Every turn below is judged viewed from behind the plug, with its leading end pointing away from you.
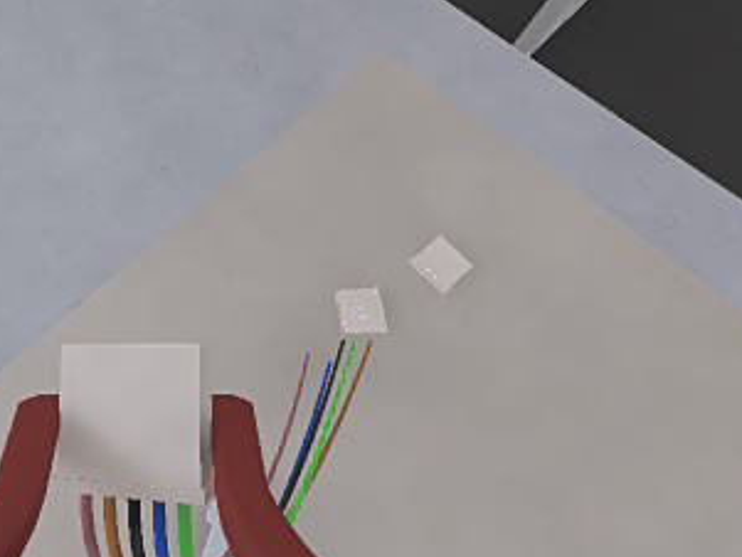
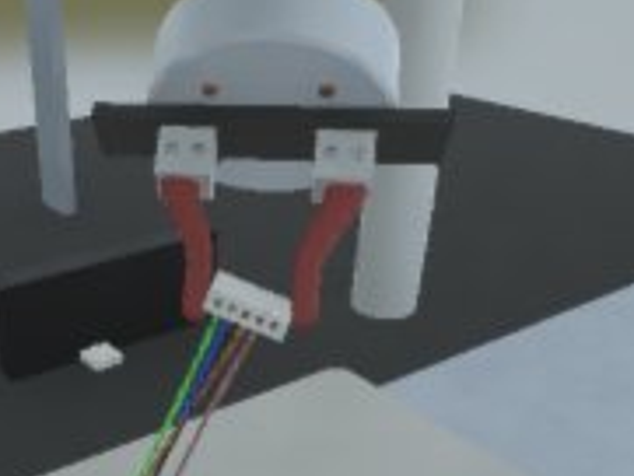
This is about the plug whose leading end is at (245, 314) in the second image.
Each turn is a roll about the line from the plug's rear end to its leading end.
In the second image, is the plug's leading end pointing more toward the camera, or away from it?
Toward

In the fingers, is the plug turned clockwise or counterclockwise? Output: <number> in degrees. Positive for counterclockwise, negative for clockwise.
19
